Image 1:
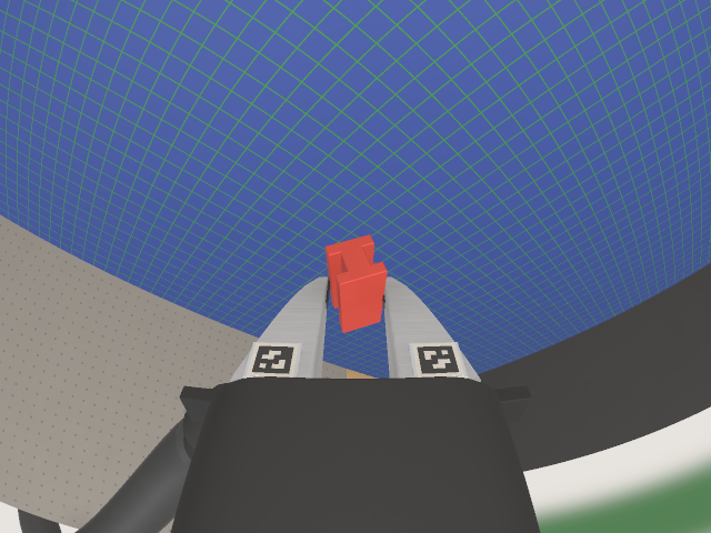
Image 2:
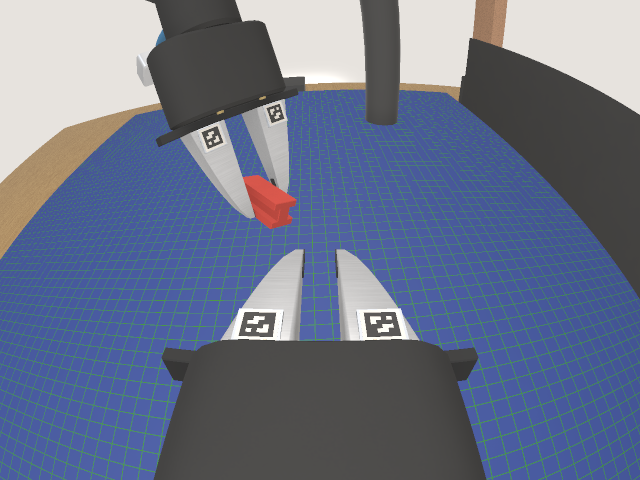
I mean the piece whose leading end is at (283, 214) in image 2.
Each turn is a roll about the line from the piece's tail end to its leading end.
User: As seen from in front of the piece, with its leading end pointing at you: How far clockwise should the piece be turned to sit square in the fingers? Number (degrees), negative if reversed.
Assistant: -19
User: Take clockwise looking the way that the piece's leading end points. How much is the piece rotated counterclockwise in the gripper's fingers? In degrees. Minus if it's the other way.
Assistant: 19
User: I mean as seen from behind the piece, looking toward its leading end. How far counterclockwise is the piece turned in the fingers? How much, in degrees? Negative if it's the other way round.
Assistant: 19
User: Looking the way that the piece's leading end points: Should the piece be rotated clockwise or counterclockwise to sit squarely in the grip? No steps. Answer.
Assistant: clockwise
